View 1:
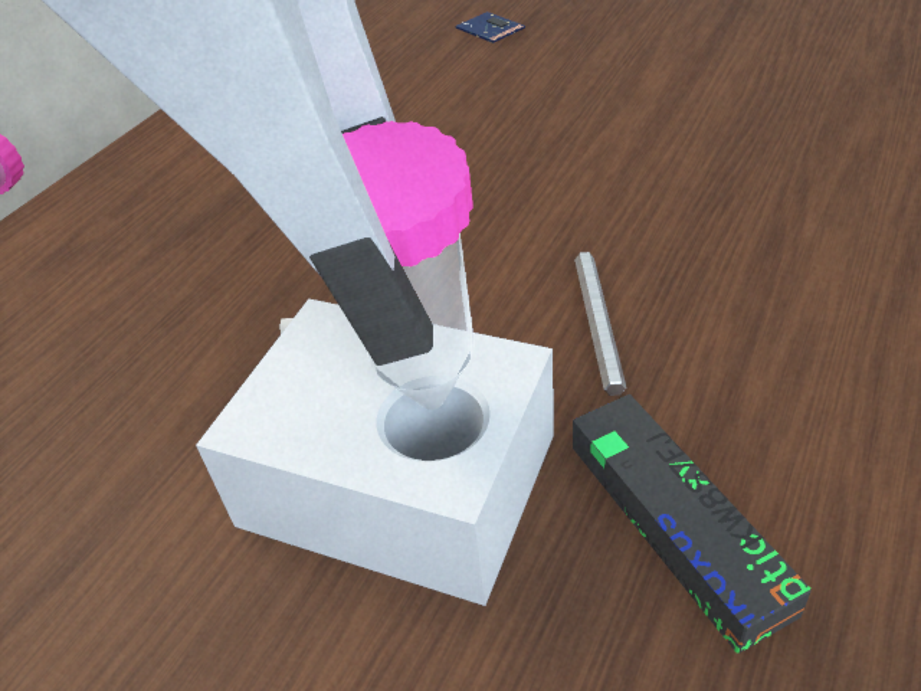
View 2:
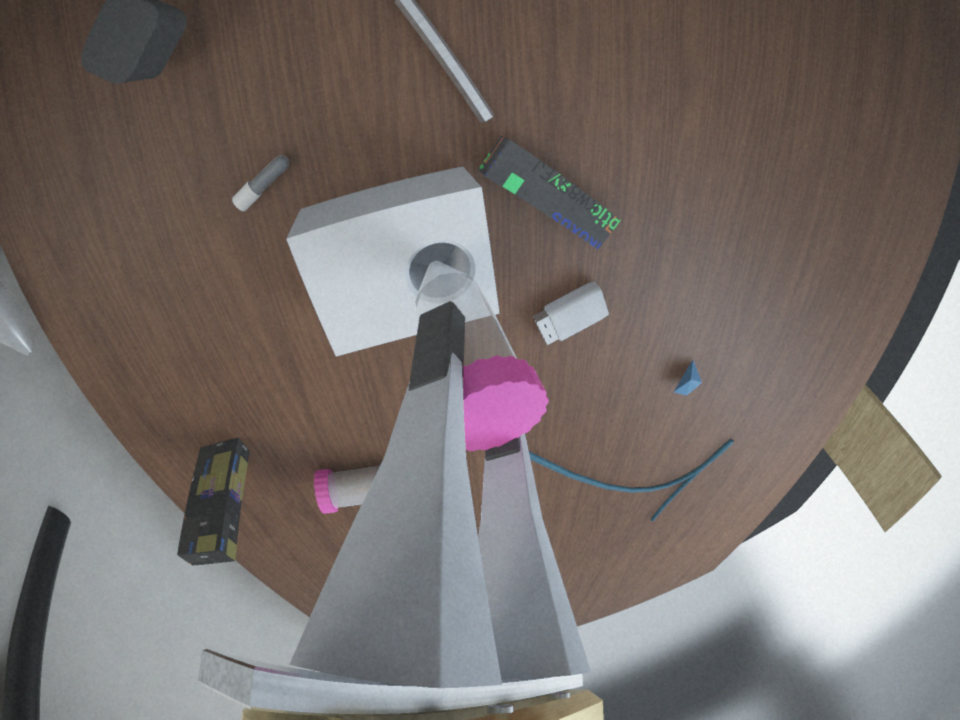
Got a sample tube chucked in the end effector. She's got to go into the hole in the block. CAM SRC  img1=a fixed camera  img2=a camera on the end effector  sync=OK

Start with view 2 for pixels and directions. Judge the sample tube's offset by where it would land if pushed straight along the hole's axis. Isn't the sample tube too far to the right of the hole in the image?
No

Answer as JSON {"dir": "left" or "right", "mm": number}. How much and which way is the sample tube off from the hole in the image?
{"dir": "left", "mm": 1.5}

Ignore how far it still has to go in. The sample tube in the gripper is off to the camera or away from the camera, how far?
To the camera, 4.6 mm.

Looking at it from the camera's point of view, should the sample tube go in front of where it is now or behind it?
behind

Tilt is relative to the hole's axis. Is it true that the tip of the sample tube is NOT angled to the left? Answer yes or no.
no

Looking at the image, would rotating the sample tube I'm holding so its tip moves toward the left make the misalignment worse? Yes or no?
Yes

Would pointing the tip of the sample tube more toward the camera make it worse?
Yes

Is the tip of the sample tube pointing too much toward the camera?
Yes
